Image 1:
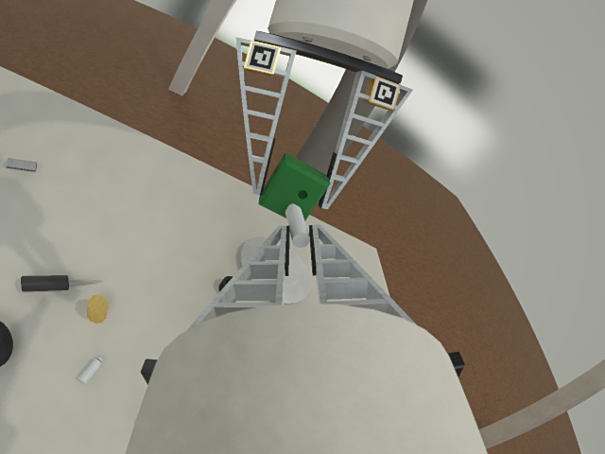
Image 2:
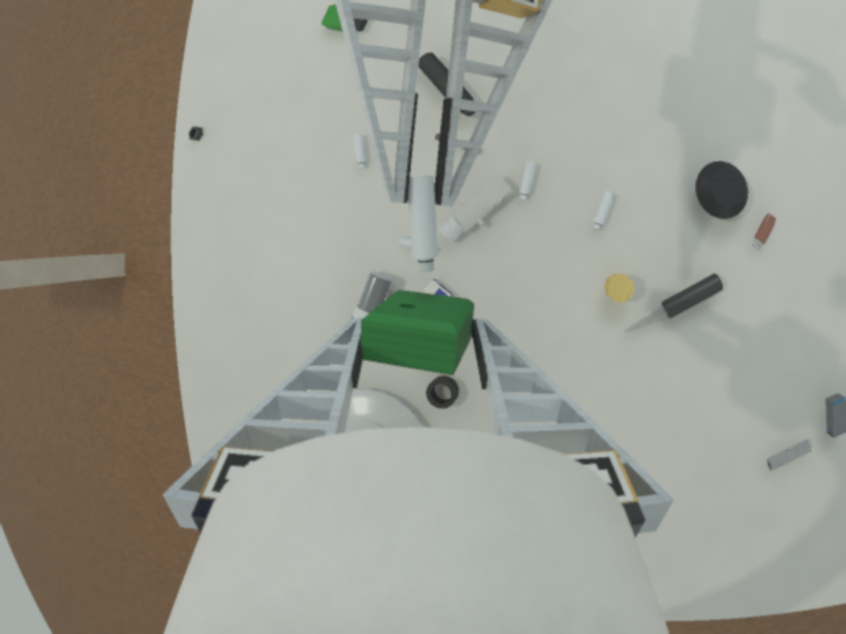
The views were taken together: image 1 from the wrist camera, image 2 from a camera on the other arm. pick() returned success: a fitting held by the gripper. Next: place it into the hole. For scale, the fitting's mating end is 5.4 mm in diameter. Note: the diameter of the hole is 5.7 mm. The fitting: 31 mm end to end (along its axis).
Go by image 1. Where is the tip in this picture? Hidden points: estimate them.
(292, 207)
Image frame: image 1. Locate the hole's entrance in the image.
(302, 194)
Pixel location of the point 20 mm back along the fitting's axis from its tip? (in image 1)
(297, 227)
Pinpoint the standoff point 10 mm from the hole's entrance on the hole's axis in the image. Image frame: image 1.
(303, 202)
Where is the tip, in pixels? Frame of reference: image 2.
(426, 270)
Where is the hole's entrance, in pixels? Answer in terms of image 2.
(408, 305)
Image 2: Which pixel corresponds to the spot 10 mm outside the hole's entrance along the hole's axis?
(409, 276)
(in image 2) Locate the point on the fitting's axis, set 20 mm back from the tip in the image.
(422, 210)
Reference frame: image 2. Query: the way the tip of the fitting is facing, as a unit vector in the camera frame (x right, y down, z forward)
[0.07, 0.95, 0.29]
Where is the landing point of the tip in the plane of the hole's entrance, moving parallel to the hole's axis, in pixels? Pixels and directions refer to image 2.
(424, 302)
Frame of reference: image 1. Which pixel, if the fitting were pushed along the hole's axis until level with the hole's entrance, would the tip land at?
(291, 199)
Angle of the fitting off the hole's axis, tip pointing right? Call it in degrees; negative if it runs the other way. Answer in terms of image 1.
-6
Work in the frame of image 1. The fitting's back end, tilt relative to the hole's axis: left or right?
Right
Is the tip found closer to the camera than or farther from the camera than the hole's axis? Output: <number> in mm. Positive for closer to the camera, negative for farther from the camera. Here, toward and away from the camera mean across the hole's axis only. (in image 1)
-2.2
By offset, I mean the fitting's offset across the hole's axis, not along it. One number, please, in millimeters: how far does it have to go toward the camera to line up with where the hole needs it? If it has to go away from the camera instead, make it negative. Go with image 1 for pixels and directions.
+2.2 mm
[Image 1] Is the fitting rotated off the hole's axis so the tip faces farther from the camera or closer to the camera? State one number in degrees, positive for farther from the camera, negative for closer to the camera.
-5
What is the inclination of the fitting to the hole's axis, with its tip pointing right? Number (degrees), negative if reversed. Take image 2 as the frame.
7
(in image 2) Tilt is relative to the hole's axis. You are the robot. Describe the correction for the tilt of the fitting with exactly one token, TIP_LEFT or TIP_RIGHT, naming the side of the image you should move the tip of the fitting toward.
TIP_LEFT
